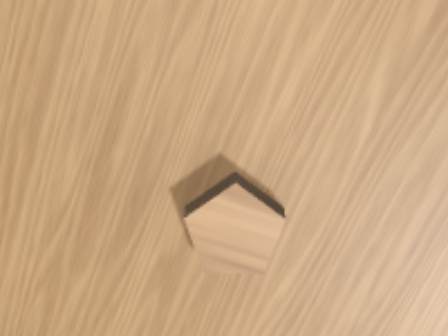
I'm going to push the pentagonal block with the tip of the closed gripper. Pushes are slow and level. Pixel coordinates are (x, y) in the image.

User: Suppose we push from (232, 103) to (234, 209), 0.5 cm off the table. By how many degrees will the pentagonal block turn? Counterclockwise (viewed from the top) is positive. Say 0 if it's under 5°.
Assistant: 0

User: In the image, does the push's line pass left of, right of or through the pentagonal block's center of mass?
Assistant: Through it

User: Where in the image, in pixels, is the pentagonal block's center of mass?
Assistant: (234, 227)
